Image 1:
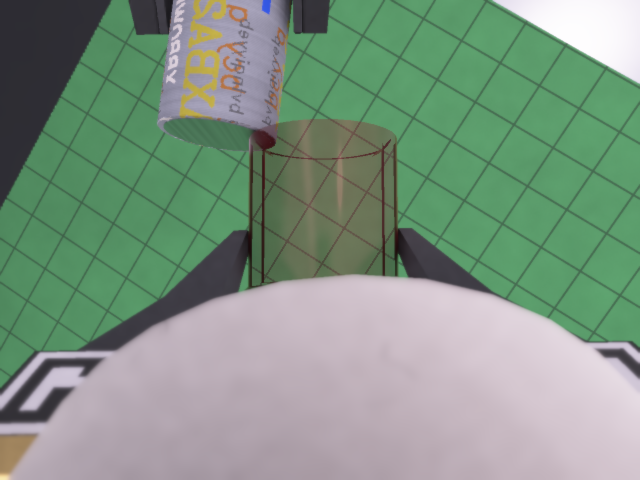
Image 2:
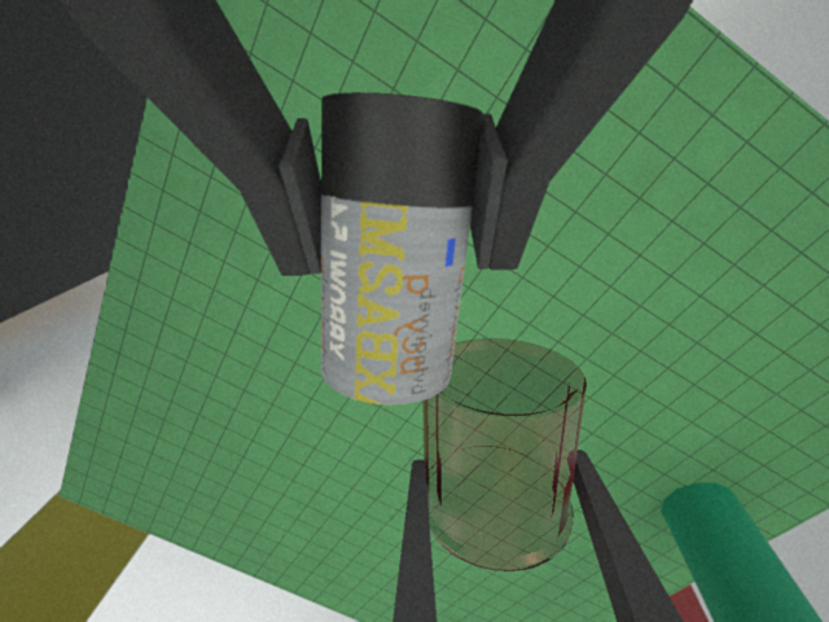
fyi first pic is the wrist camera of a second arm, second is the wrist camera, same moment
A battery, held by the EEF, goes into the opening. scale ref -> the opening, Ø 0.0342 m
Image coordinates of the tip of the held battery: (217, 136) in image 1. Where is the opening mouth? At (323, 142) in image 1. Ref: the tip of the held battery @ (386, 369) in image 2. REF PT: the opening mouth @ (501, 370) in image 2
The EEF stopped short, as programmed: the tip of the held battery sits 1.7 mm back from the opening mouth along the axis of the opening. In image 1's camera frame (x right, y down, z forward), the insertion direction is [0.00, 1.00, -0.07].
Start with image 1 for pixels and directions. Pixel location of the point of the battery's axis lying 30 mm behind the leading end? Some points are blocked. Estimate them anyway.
(230, 34)

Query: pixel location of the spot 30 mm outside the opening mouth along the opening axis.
(322, 39)

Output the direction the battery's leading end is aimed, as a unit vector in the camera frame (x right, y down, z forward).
[-0.10, 0.99, -0.07]

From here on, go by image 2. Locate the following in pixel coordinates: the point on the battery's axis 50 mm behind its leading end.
(399, 163)

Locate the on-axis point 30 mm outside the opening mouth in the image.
(507, 257)

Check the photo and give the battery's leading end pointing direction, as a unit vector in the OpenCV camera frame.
[-0.08, 0.94, 0.34]

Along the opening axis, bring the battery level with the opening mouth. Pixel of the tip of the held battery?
(387, 375)

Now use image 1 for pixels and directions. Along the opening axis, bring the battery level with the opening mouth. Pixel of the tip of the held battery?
(217, 142)

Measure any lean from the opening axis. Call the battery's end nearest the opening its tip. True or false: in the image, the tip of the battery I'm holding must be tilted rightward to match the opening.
True

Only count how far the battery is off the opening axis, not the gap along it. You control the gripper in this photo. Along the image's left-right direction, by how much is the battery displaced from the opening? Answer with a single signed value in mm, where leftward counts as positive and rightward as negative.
+30 mm

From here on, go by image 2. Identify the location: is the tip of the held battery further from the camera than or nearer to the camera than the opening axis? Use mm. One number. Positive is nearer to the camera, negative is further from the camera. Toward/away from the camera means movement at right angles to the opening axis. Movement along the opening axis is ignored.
+3

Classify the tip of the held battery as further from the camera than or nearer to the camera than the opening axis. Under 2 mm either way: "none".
Nearer
